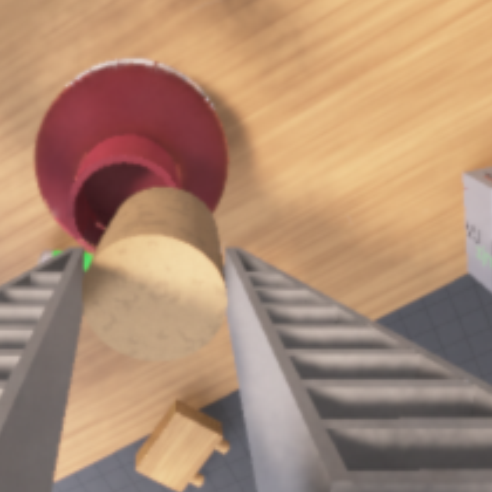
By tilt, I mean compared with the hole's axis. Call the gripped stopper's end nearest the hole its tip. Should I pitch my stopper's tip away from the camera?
Yes.
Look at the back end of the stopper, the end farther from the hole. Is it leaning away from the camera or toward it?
Away
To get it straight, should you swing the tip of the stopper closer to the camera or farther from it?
farther
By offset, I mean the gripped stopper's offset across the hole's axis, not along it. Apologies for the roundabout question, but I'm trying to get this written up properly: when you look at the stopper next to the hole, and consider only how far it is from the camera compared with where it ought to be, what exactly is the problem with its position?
It's too close to the camera
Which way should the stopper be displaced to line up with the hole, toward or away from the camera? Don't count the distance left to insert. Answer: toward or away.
away
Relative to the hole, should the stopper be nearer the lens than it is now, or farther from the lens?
Farther
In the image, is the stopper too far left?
No
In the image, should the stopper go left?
Yes
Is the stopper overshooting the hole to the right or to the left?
right
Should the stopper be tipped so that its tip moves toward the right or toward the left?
Its tip should move toward the left.
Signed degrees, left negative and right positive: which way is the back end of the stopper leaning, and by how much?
-5°
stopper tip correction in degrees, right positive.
-5
